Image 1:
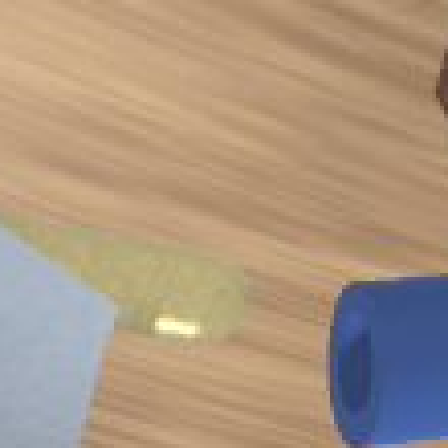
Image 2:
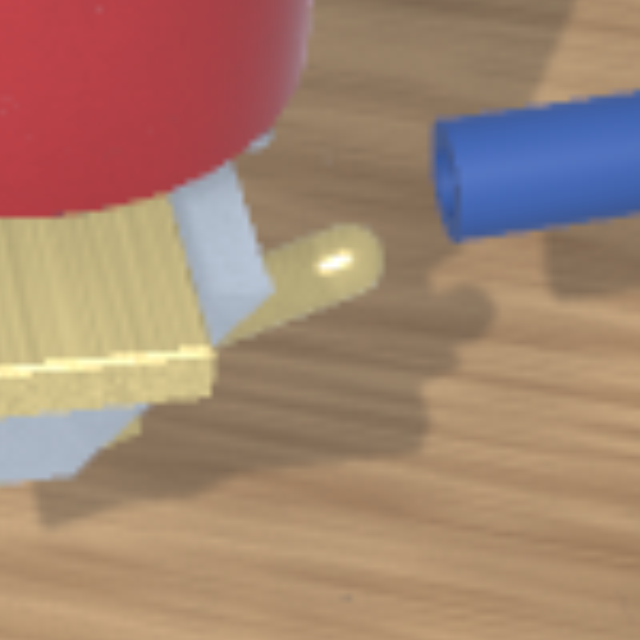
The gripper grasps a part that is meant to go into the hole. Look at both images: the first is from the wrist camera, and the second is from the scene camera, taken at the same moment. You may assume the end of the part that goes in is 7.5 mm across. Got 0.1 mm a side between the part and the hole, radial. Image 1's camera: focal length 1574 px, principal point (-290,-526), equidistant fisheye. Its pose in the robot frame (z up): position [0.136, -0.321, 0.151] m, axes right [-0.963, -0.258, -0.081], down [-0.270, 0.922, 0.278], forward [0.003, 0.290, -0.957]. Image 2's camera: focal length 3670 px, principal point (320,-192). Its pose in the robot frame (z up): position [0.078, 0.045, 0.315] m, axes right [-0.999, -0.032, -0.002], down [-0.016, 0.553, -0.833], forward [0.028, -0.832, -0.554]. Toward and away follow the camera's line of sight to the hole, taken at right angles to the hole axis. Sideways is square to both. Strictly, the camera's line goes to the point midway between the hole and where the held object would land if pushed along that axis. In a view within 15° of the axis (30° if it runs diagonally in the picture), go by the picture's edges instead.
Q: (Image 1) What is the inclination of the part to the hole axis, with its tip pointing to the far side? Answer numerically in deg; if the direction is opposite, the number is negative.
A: -11
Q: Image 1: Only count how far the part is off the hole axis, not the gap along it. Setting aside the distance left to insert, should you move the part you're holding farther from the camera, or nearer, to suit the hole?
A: Nearer
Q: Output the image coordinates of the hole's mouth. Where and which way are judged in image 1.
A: (354,365)
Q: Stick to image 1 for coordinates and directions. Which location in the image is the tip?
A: (246,305)
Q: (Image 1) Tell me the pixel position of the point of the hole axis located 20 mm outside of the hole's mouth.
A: (85,380)
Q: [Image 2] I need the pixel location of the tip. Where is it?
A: (381,247)
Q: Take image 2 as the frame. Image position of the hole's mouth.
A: (445,181)
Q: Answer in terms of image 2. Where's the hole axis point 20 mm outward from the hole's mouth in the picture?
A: (254,209)
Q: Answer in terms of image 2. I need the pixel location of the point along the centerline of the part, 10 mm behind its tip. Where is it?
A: (290,281)
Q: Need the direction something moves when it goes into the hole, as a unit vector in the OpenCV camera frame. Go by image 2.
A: [0.97, -0.13, 0.18]
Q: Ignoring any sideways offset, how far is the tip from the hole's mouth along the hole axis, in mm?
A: 7 mm
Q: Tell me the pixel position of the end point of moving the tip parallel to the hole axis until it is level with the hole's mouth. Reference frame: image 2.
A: (445,237)
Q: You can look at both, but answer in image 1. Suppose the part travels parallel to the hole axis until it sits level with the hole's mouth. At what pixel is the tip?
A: (331,300)
